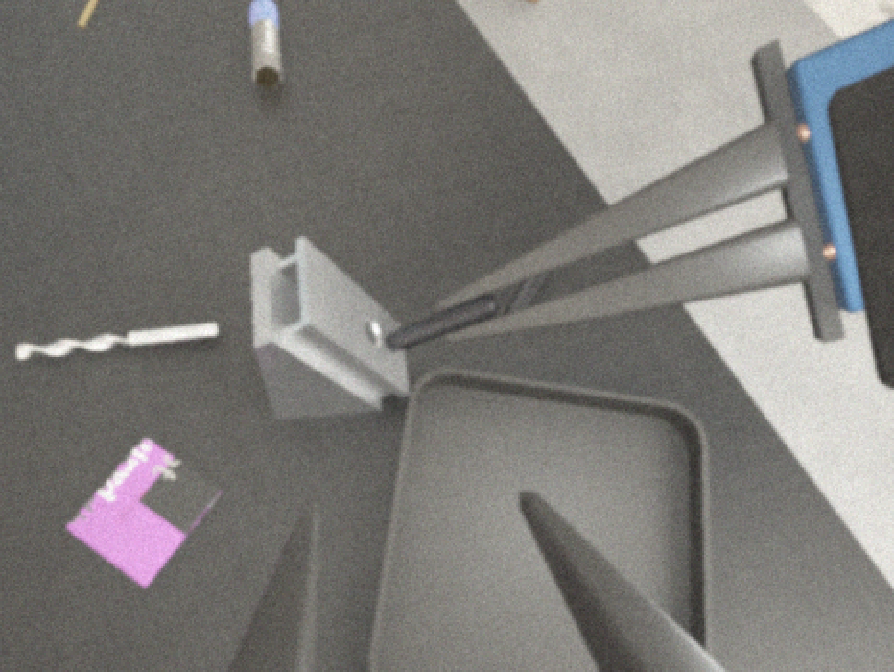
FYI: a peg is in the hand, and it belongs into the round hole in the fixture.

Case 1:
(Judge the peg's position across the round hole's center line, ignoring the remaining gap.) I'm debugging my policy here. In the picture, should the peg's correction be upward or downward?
Upward
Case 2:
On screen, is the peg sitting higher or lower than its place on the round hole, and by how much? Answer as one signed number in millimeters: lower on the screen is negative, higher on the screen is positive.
-6.6 mm
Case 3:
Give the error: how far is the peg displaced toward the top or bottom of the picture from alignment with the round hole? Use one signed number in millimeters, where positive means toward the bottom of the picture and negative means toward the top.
+6.6 mm
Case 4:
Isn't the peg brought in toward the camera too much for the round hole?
No
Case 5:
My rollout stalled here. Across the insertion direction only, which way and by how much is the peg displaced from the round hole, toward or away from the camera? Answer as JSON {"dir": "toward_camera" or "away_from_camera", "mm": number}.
{"dir": "away_from_camera", "mm": 8.2}
